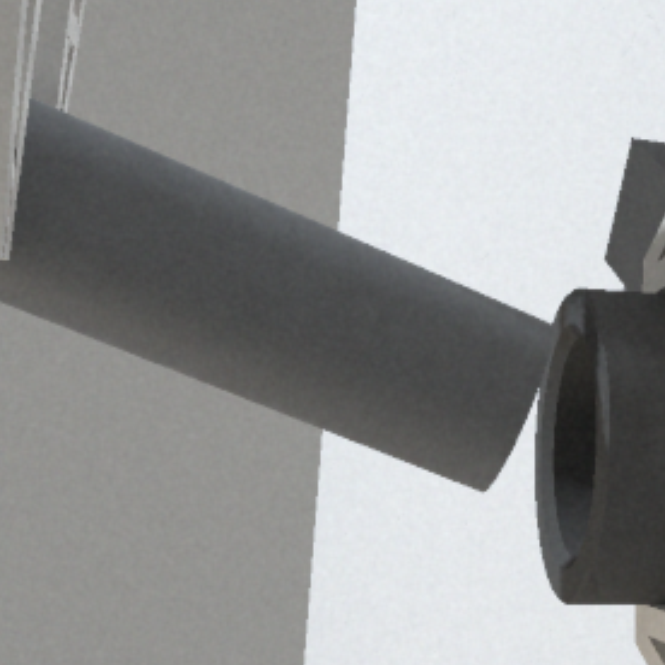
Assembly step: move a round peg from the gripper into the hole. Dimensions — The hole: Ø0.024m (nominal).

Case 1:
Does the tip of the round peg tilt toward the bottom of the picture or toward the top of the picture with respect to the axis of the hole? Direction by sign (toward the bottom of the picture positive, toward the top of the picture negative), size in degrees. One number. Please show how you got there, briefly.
Tip at (515, 407)
30 mm back along its center line: (232, 290)
If it were straight, that would be at (210, 395)
The difference has a component of 106.2 px toward the top of the picture
At about 10.34 px/mm, that's 106.2 / 10.34 = 10.3 mm
Its tail end leans asin(10.3 / 30) = 20° that way, so its tip points toward the bottom of the picture
Final answer: +20

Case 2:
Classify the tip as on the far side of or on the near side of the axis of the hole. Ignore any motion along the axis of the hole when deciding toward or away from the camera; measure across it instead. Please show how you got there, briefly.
Tip at (515, 407), hole at (566, 446)
Gap along the axis ≈ 6.8 mm
Pushed straight in, it lands at (579, 410)
Its miss has a component of 12.2 px to the near side
Scale that way ≈ 2.15 px/mm
Offset = 12.2 / 2.15 = 5.7 mm
Final answer: near side
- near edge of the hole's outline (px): (593, 449)
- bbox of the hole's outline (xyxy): [542, 335, 593, 557]
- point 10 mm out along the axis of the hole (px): (474, 443)
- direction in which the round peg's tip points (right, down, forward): [0.89, 0.36, 0.26]
